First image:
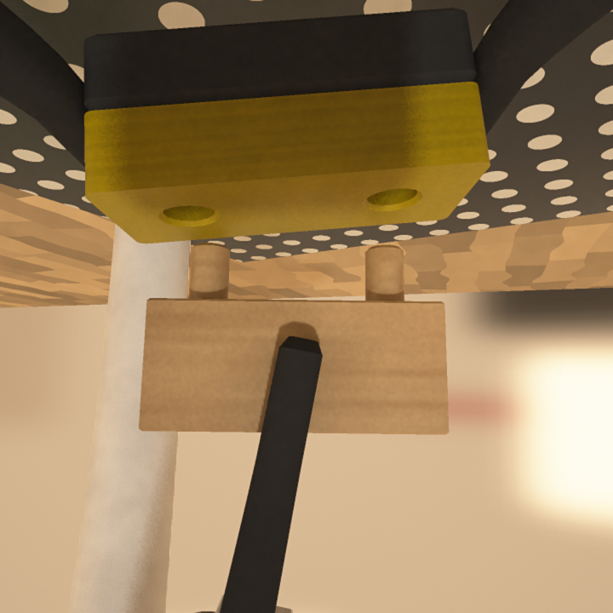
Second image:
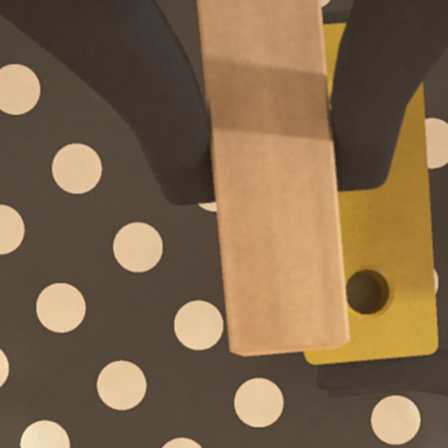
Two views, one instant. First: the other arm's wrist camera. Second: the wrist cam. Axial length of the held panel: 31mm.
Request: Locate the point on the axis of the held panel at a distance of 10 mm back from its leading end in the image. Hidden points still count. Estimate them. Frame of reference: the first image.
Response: x=296, y=303
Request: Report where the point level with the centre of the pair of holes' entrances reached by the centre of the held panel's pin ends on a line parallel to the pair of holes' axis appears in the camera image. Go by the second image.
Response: x=278, y=207
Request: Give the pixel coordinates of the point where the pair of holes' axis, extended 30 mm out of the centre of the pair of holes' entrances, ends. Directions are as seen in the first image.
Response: x=308, y=411
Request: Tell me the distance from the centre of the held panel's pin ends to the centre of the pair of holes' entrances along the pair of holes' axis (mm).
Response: 2.3
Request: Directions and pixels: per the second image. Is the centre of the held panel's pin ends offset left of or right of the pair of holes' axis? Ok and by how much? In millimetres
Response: 13.4 mm left
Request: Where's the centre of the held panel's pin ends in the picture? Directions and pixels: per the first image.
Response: x=297, y=248
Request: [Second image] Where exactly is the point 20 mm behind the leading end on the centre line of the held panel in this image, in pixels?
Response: x=274, y=164
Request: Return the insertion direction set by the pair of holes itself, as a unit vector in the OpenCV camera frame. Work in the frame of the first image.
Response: [-0.08, -0.98, 0.16]
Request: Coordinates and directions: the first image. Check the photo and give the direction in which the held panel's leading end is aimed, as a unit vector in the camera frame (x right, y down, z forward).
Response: [0.01, -0.99, 0.16]
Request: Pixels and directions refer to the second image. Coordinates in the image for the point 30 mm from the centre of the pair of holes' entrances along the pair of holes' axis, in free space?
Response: x=389, y=151
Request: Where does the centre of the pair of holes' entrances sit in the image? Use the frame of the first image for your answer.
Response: x=291, y=208
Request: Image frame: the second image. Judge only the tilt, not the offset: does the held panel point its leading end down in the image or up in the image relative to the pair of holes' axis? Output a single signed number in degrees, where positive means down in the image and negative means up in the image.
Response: 5
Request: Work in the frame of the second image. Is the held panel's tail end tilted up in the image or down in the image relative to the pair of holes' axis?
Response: Up
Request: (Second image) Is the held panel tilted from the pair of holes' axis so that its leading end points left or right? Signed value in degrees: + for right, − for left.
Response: 1
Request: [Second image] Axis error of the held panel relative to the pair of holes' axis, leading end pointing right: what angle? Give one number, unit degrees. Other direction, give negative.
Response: 1
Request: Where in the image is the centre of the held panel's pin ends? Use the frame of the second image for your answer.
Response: x=278, y=204
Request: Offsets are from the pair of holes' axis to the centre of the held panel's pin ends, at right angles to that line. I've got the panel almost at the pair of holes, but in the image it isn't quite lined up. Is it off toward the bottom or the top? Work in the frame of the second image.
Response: bottom
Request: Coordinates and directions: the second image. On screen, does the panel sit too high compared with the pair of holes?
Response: No
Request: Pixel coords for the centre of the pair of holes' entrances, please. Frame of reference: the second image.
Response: x=360, y=197
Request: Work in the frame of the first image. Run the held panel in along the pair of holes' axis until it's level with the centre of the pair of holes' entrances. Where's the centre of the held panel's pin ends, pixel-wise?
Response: x=296, y=235
